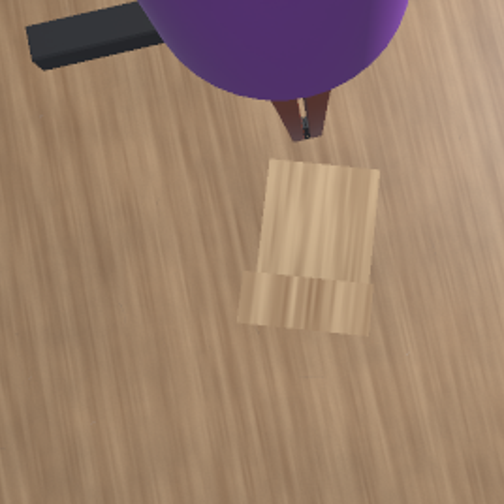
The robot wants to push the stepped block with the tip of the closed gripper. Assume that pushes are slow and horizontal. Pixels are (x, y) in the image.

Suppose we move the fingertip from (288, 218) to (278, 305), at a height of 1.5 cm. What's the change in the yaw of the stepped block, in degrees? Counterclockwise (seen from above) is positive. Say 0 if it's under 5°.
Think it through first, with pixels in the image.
In the image, it goes mostly down.
The center of mass is at (312, 272).
The push's line passes left of the center of mass.
Pushing down, left of the center of mass, turns it counterclockwise.
Answer: 23
